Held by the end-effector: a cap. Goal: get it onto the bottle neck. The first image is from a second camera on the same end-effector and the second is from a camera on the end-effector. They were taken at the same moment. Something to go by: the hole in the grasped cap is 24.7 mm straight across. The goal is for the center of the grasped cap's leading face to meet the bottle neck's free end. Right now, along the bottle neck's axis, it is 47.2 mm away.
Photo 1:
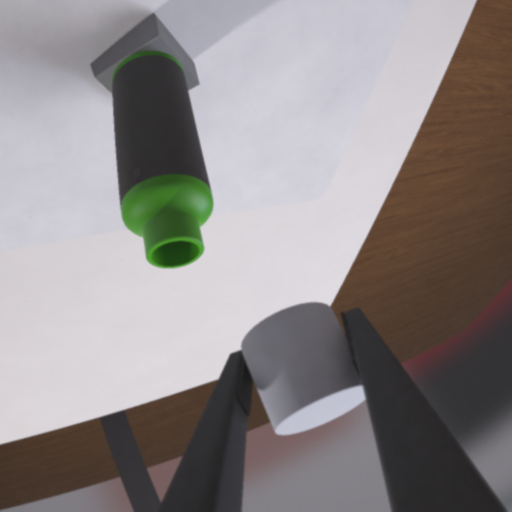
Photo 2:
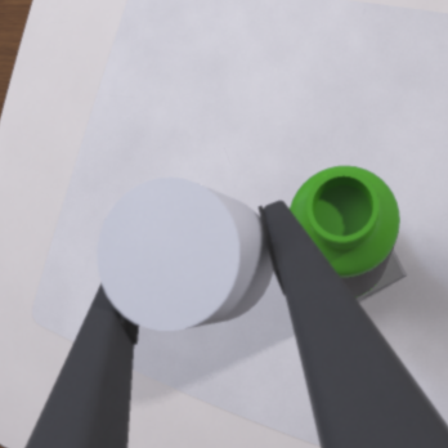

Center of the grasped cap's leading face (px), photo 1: (287, 330)
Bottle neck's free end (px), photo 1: (175, 254)
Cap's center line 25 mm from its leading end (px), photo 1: (321, 404)
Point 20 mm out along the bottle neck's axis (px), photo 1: (184, 301)
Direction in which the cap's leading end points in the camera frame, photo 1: [-0.37, -0.74, 0.57]
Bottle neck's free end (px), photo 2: (342, 205)
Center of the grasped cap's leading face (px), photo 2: (212, 258)
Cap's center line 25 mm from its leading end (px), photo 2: (170, 254)
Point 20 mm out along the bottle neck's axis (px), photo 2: (341, 189)
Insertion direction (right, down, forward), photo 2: [0.28, 0.37, 0.88]
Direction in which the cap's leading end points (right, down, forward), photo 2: [0.39, 0.25, 0.88]
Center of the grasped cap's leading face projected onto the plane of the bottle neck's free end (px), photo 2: (245, 282)
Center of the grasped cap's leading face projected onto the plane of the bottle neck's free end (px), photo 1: (249, 204)
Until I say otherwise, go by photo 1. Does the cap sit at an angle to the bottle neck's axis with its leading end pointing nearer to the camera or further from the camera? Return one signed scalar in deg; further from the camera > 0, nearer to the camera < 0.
+6
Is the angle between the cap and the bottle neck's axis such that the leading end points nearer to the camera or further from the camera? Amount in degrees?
Further, 6°
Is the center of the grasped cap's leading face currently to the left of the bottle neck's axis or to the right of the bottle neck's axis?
Right
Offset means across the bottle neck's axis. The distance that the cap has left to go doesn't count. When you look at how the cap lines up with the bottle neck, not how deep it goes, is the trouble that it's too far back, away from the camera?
No
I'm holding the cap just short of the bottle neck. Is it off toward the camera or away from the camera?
It's off toward the camera.
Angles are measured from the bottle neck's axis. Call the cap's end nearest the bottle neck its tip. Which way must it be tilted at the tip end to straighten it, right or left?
right
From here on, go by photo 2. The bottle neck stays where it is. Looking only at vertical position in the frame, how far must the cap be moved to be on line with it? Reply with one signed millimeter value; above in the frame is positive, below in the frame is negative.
+21.1 mm
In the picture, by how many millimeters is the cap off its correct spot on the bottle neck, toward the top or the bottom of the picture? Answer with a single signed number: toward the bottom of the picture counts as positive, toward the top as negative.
+21.1 mm
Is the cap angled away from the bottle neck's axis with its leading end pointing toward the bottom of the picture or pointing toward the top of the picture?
Up
